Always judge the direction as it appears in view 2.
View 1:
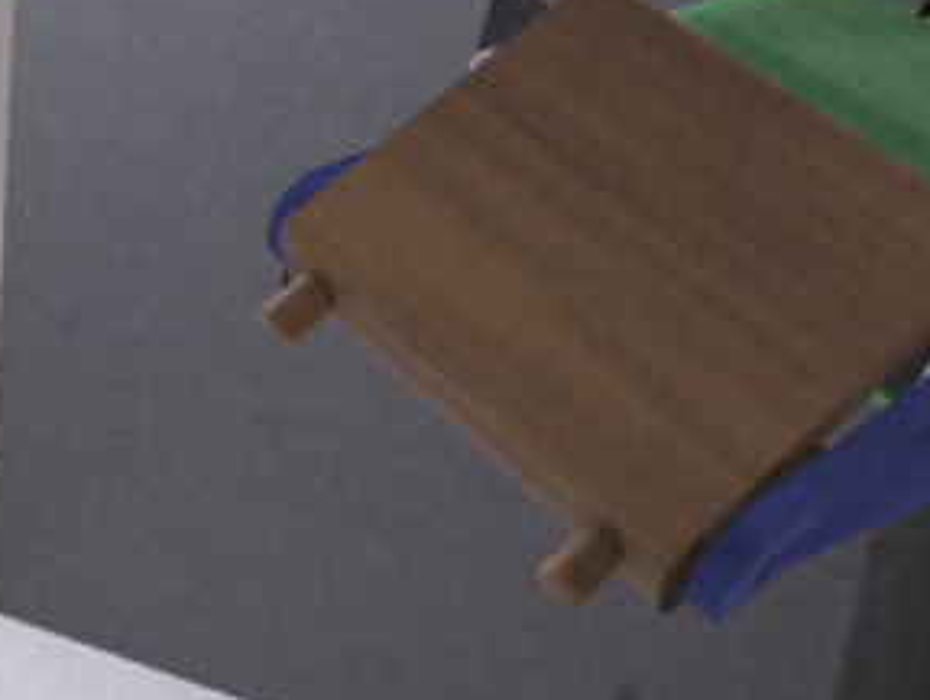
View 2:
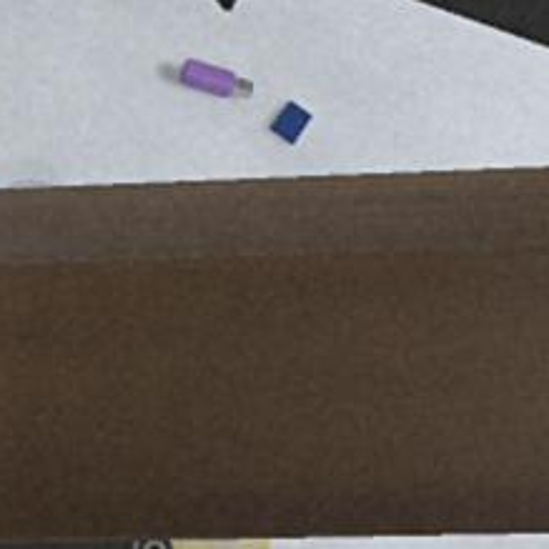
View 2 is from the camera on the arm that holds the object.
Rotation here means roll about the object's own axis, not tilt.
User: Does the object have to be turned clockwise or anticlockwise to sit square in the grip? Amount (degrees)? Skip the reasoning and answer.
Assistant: Clockwise, 2 deg
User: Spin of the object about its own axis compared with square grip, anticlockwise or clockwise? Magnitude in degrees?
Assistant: Anticlockwise, 2 deg
